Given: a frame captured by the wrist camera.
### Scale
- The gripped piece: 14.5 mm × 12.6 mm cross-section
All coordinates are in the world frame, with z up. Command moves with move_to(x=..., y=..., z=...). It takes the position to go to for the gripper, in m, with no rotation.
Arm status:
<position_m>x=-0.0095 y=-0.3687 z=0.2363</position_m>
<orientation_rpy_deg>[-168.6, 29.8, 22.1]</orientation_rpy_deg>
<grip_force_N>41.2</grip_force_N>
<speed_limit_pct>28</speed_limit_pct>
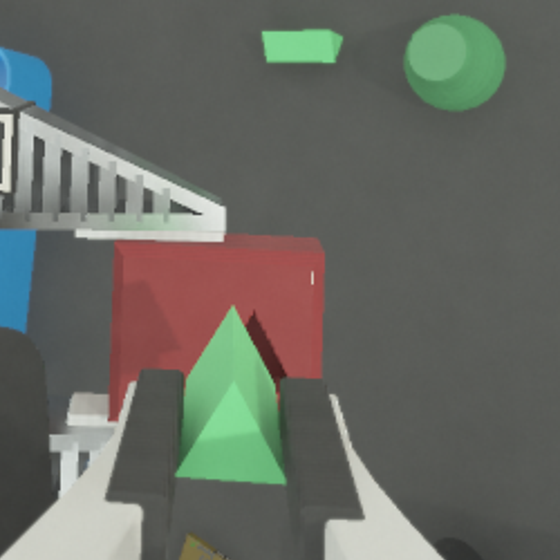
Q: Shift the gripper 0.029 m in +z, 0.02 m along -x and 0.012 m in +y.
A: move_to(x=-0.0295, y=-0.3567, z=0.2653)
